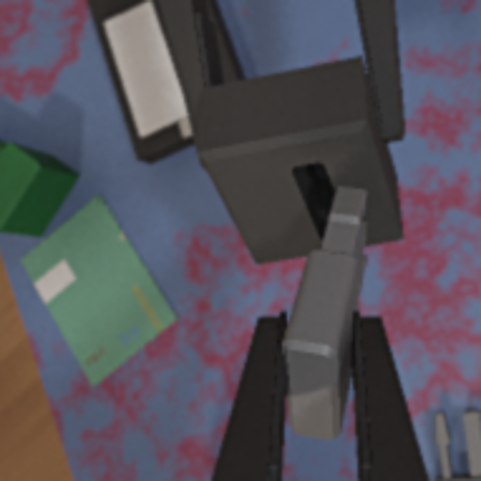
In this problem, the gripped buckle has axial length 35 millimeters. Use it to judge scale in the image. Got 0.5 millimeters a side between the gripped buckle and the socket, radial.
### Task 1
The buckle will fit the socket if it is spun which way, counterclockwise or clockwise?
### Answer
counterclockwise

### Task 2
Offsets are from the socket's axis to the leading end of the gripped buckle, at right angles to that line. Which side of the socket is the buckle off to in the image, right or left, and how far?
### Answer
Right, 5.6 mm

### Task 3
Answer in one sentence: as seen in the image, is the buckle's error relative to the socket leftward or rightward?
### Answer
Its error is rightward.

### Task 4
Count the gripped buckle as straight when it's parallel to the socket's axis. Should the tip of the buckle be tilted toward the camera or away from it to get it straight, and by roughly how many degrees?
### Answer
Toward the camera, 3°

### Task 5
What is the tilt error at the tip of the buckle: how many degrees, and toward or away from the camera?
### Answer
3° away from the camera

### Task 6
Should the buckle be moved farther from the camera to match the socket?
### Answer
Yes

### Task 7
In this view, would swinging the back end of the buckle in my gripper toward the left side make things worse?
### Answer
Yes
